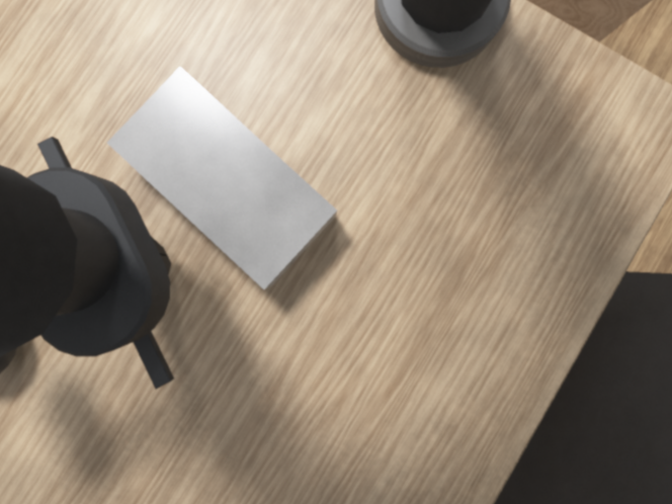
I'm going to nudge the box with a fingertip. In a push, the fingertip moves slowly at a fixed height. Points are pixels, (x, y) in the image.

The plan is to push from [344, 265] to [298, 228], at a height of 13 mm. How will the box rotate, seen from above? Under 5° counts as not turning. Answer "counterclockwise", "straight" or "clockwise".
straight
